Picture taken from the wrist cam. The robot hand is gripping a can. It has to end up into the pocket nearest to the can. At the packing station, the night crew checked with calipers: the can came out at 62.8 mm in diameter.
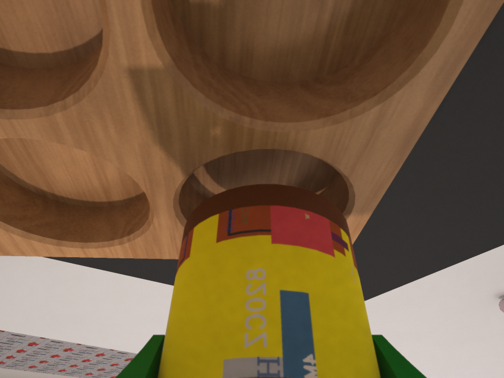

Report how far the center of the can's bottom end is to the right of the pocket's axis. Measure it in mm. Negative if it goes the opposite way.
0

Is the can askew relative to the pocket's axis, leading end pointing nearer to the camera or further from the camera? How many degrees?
Further, 7°

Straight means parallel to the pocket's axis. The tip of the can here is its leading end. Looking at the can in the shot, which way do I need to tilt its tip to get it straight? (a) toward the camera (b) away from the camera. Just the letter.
a

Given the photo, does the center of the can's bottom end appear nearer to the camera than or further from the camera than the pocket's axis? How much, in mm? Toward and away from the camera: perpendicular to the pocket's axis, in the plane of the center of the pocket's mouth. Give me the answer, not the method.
Further, 2 mm

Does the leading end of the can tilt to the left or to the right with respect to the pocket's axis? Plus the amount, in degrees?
Right, 1°

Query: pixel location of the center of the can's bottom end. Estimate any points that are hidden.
(265, 236)

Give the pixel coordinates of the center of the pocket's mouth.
(263, 210)

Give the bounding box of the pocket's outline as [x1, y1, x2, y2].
[178, 153, 349, 250]

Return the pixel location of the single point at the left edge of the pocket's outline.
(180, 214)

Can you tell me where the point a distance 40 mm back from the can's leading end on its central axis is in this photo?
(267, 340)

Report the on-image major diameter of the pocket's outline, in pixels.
171 px

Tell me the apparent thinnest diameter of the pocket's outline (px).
97 px

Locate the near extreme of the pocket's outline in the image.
(261, 153)

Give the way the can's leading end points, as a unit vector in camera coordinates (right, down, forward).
[0.01, -0.72, 0.69]

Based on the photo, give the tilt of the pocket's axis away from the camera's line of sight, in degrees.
56°

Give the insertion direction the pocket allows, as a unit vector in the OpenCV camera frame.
[-0.02, -0.80, 0.60]

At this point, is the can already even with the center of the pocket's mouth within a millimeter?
No

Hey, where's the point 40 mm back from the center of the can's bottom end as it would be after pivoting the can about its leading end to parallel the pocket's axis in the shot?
(270, 345)

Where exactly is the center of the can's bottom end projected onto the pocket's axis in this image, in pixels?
(264, 233)

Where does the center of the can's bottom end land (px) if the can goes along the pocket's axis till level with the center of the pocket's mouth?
(264, 213)

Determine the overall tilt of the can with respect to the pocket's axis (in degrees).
7°
